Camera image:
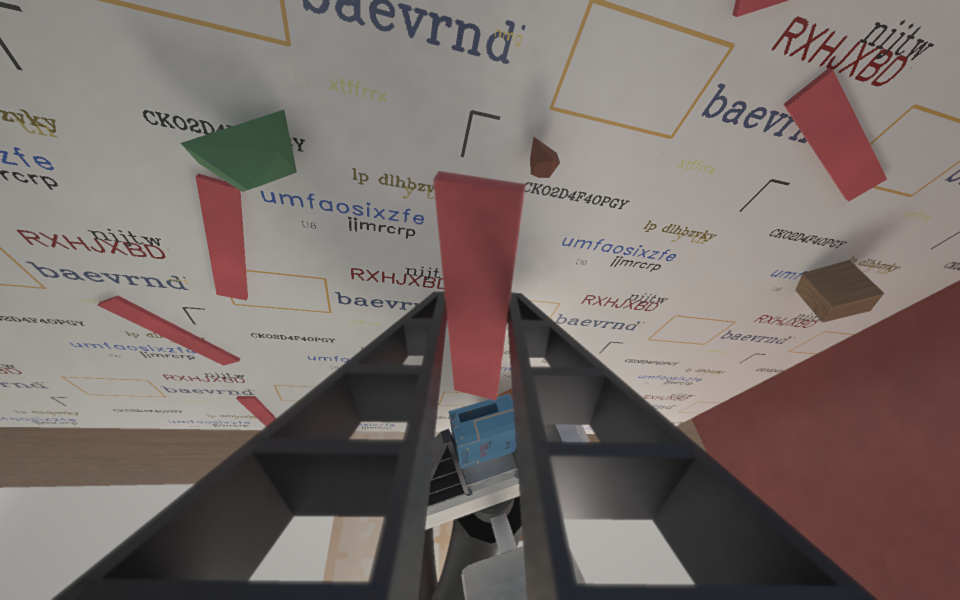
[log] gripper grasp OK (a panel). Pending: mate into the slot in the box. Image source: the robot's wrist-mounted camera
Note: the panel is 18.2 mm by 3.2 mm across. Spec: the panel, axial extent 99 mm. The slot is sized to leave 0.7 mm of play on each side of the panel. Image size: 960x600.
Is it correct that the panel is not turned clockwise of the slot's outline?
No
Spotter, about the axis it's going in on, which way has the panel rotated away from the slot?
Clockwise
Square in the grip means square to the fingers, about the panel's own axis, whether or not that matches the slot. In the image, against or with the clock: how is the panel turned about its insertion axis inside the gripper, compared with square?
with the clock
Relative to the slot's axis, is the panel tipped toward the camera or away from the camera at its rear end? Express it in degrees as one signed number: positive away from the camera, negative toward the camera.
0
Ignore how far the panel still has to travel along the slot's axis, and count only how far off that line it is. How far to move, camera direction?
1.7 mm away from the camera.
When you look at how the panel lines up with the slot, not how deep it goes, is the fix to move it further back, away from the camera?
Yes
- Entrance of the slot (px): (478, 412)
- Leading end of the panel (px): (475, 392)
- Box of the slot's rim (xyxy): [457, 402, 499, 423]
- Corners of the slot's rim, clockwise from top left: (457, 413), (496, 402), (499, 411), (460, 423)
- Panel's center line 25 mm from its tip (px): (476, 363)
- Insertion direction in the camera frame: [-0.02, 0.63, 0.77]
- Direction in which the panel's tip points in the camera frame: [-0.02, 0.63, 0.77]
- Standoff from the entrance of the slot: 27.6 mm
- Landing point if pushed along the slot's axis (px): (475, 416)
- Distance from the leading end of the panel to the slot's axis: 2.2 mm
